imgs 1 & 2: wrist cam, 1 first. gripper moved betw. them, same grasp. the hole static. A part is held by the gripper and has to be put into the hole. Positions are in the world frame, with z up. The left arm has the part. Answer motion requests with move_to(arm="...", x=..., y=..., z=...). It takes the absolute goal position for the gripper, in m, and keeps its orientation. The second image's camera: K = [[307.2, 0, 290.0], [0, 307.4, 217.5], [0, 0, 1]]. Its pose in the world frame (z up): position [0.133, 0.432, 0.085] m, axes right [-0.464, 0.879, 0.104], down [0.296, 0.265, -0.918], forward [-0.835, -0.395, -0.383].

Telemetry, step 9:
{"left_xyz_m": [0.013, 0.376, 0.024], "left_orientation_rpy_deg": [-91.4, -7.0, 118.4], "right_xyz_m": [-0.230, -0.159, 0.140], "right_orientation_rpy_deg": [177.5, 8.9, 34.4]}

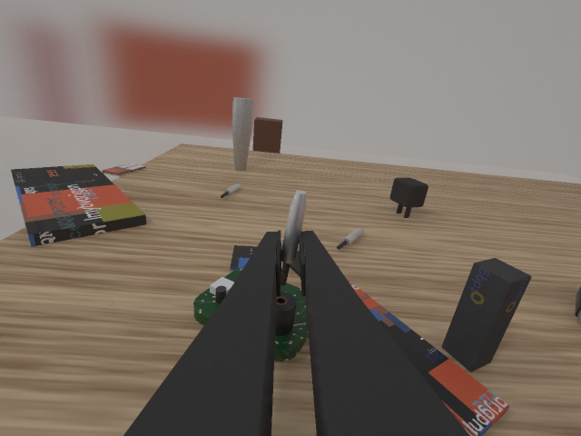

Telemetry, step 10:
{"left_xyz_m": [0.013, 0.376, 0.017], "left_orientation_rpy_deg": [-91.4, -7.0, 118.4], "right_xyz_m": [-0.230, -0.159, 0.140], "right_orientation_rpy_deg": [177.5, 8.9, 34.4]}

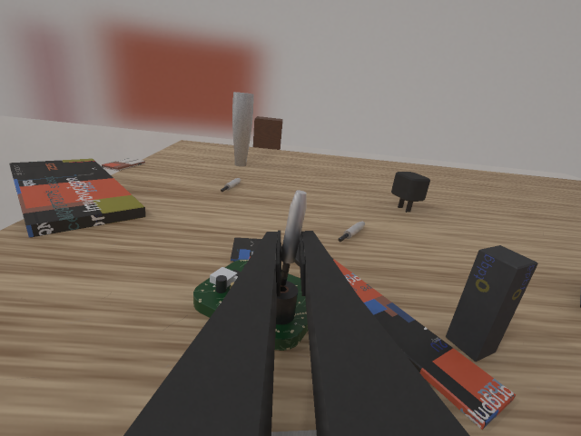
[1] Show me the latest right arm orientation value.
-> [177.5, 8.9, 34.4]

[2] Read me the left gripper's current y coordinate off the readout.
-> 0.376 m
